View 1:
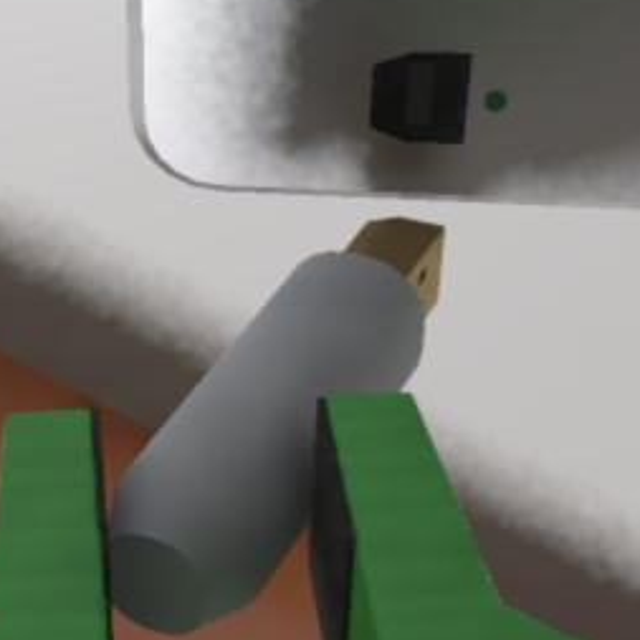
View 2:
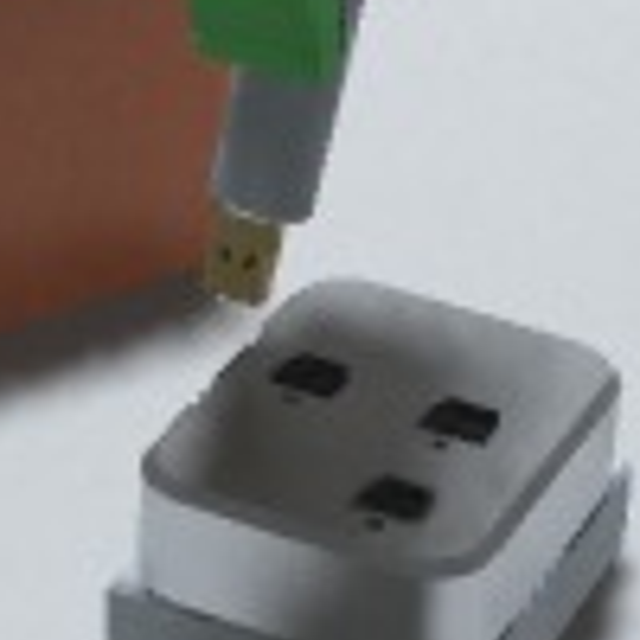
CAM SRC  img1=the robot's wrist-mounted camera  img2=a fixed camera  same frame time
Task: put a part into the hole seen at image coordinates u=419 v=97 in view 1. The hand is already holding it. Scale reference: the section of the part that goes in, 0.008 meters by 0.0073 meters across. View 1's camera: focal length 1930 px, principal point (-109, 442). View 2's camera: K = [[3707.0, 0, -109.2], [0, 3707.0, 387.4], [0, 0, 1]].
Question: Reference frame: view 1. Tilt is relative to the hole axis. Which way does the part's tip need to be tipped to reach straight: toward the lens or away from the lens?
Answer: Toward the lens, by 2°.
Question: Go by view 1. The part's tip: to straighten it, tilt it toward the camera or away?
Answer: Toward, by 2°.
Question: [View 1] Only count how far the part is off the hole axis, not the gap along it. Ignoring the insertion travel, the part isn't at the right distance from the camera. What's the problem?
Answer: It's too far from the camera.
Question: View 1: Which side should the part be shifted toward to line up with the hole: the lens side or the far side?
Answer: the lens side
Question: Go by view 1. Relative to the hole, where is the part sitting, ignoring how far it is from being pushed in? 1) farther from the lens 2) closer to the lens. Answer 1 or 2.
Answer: 1
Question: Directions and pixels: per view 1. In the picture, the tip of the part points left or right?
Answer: right
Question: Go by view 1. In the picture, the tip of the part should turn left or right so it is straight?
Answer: left
